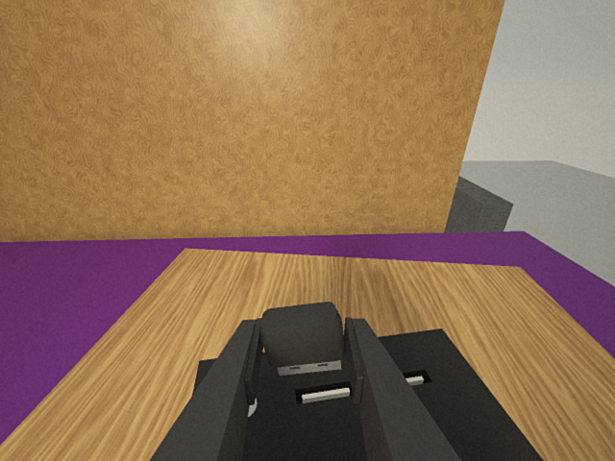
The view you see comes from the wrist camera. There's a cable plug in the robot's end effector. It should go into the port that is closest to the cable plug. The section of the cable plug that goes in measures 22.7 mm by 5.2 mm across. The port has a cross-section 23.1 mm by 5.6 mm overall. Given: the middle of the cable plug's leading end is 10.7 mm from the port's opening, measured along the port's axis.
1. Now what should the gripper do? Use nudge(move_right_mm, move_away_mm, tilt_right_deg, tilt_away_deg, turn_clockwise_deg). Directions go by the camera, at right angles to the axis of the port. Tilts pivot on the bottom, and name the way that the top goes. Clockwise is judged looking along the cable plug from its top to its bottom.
nudge(6.3, -2.6, 8, 4, -8)

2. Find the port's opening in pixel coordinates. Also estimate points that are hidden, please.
(326, 392)

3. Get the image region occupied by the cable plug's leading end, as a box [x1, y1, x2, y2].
[279, 356, 341, 376]

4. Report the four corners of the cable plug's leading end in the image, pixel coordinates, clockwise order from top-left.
(280, 362), (339, 356), (341, 369), (279, 376)

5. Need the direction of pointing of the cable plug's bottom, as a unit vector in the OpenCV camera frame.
[0.14, 0.85, 0.50]

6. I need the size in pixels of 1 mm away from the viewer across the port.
2.6

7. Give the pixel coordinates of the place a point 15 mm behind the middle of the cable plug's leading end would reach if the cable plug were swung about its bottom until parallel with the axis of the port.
(310, 337)

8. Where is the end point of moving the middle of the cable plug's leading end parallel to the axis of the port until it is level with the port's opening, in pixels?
(309, 384)
